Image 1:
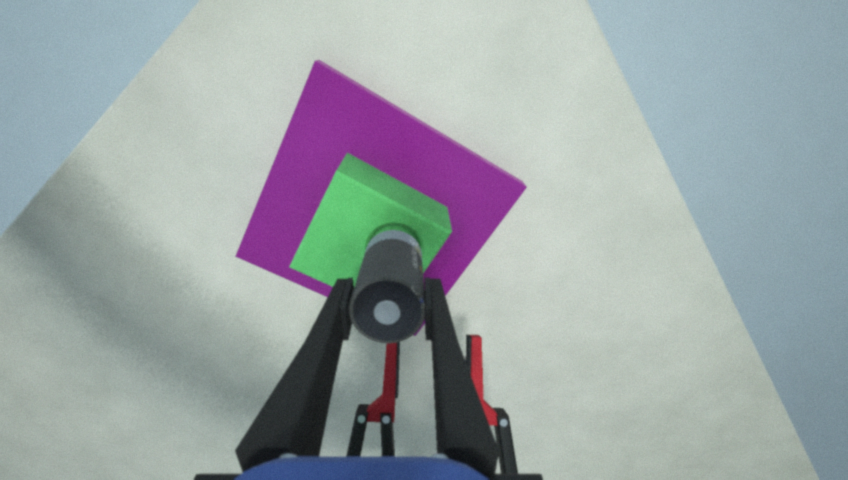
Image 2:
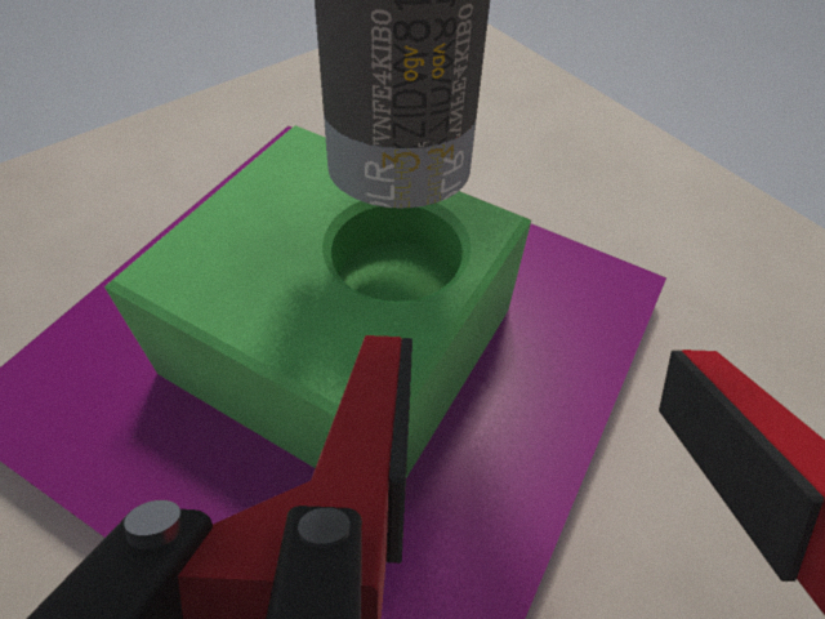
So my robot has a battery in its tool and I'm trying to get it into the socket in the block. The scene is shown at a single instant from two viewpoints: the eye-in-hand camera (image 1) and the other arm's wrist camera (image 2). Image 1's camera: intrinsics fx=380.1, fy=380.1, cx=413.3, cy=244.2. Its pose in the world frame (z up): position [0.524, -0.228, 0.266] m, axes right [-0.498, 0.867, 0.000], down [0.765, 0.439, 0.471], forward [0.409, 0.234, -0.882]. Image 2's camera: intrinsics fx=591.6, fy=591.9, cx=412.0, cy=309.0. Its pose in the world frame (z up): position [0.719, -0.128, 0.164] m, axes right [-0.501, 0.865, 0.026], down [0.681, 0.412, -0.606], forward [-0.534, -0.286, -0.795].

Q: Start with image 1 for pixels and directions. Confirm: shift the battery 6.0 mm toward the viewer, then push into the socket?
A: No. That move goes the wrong way. Swing the battery's back end 7° away from the viewer, pivoting on its tip. Shift the battery 6.0 mm away from the viewer. Then guide it straight in.
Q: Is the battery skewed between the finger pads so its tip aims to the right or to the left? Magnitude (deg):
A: 0°
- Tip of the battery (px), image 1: (393,256)
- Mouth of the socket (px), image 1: (394,249)
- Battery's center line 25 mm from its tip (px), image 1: (391,275)
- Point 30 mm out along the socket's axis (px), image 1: (392,275)
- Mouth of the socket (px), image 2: (397,244)
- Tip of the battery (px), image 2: (399,167)
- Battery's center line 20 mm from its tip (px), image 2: (400,83)
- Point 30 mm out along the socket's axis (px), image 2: (397,146)
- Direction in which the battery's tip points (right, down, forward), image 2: [-0.03, 0.70, 0.71]
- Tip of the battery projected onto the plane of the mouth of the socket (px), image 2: (398,227)
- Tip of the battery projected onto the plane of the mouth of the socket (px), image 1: (395,241)
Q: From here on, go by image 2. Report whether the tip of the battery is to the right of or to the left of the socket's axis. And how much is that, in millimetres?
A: 0.4 mm right
